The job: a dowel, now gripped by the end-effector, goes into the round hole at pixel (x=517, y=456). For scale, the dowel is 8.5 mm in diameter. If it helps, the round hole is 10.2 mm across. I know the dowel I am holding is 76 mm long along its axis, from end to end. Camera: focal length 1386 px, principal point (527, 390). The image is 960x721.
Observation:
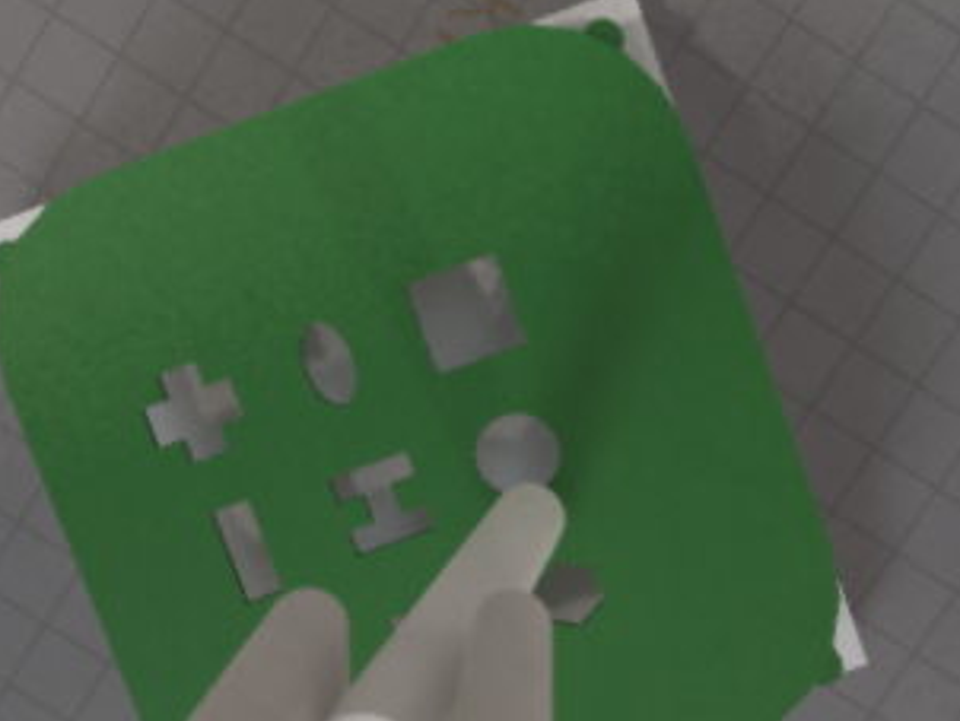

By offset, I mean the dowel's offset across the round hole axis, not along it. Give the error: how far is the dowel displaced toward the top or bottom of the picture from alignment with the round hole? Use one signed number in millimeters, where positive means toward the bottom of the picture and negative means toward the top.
+7.4 mm

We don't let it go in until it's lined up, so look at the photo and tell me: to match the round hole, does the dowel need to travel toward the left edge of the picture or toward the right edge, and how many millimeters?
Toward the left edge, 1.4 mm

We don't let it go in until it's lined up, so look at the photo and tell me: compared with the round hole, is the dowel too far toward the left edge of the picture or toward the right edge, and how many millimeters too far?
Toward the right edge, 1.4 mm

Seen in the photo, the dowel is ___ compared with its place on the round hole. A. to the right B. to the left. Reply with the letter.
A

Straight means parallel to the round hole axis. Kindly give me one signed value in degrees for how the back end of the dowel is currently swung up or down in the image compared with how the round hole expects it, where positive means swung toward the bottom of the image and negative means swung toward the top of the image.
+2°

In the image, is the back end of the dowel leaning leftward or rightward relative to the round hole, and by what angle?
Leftward, 7°

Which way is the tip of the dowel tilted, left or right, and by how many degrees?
Right, 7 degrees
